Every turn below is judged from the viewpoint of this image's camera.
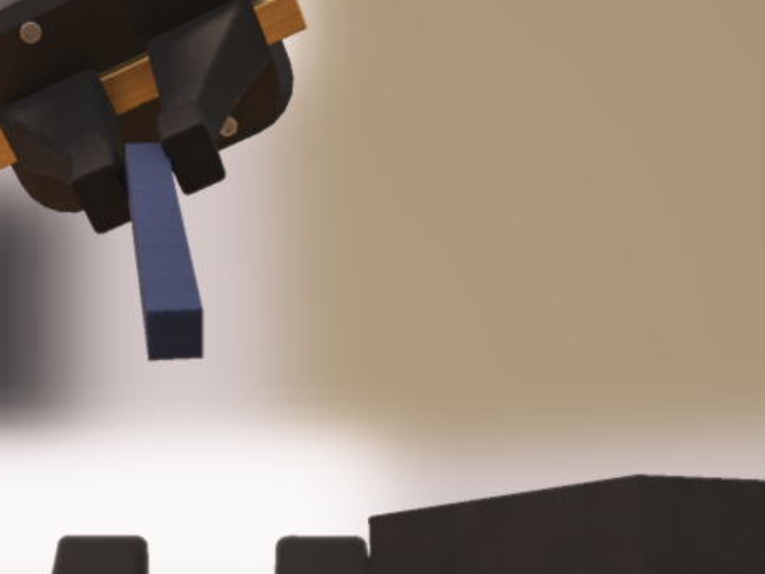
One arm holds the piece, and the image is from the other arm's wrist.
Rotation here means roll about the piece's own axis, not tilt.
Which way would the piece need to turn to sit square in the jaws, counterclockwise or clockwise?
counterclockwise
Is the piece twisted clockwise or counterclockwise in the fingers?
clockwise
